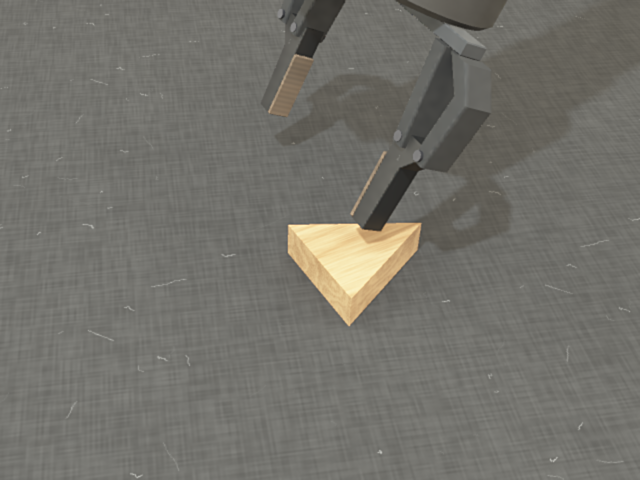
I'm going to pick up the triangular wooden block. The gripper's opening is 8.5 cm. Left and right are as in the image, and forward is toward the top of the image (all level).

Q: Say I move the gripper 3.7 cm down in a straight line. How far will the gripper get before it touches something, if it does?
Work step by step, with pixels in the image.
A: Path of the gripper's tip: (316, 162) to (313, 223)
Height above the table: 2.6 cm to -1.1 cm
After 0.9 cm, a finger hits the triangular wooden block at (370, 234).
Answer: About 0.9 cm
